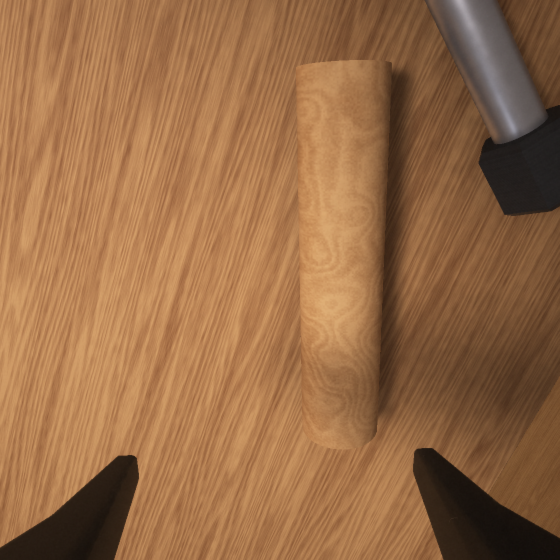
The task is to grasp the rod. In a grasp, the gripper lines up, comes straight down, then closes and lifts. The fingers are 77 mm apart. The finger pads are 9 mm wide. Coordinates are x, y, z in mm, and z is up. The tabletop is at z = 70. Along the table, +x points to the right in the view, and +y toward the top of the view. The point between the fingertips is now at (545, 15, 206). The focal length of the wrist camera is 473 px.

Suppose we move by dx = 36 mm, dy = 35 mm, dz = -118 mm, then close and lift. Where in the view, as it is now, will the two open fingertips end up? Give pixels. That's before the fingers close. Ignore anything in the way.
(268, 242) and (424, 239)

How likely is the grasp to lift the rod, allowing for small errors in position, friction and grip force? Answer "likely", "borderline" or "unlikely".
likely

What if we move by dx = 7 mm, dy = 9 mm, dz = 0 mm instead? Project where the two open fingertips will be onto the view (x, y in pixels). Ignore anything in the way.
(161, 438) and (442, 432)

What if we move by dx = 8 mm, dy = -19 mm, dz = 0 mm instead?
(172, 521) and (435, 514)
